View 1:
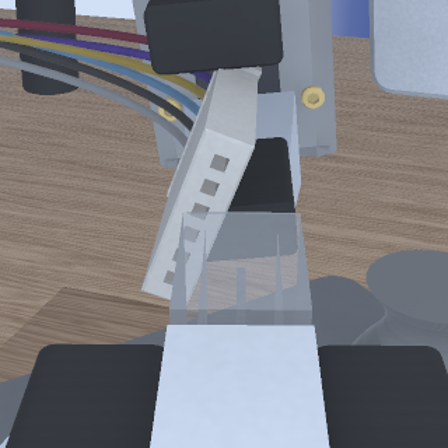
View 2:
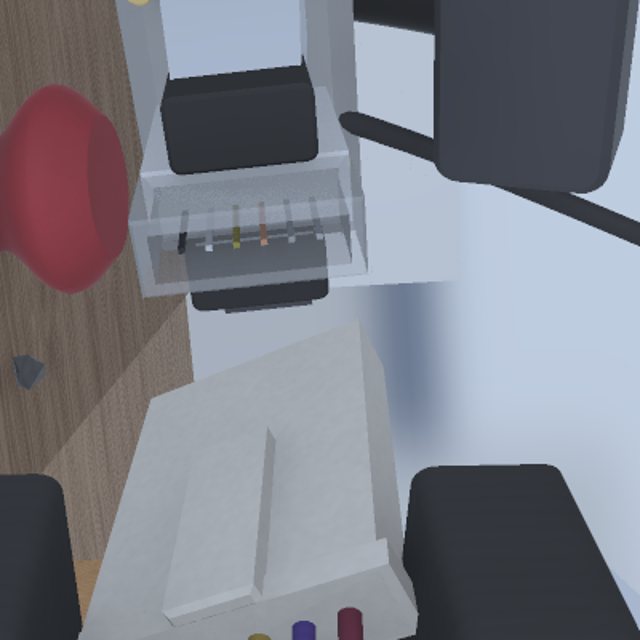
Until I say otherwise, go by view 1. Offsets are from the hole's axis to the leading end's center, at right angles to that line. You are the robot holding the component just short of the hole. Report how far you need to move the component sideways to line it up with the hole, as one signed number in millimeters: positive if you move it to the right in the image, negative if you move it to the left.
+5.0 mm
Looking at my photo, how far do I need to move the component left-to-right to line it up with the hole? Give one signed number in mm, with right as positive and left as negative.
+5.0 mm
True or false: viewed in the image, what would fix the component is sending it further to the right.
True
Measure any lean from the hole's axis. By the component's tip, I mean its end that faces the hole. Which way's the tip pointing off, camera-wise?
Toward the camera.
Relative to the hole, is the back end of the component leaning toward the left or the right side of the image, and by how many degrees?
Toward the right side, 2 degrees
